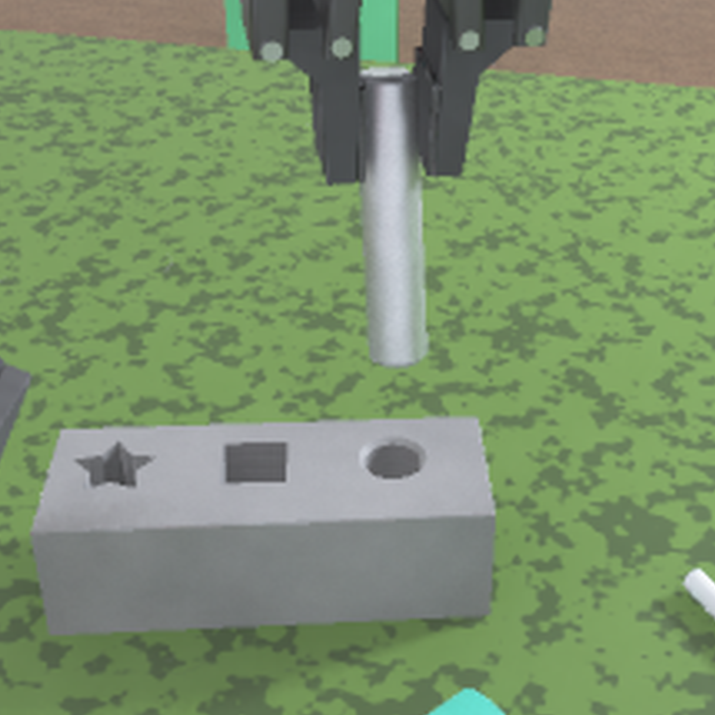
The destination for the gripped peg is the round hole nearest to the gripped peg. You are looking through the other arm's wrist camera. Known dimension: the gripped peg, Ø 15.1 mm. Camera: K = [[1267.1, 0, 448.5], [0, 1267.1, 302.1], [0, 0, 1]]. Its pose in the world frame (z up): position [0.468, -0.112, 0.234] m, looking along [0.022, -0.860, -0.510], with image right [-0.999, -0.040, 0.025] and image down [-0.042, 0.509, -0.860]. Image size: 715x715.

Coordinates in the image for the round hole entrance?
[392, 457]
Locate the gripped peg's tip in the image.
[398, 359]
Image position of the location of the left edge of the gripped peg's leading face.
[376, 360]
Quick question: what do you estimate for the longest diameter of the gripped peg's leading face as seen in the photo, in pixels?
44 px
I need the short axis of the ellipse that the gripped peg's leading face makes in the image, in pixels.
17 px
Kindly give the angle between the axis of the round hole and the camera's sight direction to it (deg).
52°
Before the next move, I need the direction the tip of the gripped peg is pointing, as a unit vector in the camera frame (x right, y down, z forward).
[0.03, 0.94, 0.35]
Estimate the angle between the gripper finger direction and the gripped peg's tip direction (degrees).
19°
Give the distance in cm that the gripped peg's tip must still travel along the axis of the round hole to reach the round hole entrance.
3.11 cm
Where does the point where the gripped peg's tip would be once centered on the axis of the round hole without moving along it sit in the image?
[392, 361]
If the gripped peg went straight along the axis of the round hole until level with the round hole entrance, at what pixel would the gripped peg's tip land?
[397, 455]
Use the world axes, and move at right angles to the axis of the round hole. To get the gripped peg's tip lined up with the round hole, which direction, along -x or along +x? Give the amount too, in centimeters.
+x, 0.13 cm
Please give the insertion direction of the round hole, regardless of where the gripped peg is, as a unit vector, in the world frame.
[0.00, 0.00, -1.00]
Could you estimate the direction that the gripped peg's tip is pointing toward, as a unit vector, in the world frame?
[-0.06, 0.18, -0.98]
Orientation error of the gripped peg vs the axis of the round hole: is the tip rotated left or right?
right
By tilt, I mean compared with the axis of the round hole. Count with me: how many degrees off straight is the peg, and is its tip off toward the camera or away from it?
11 degrees, toward the camera.
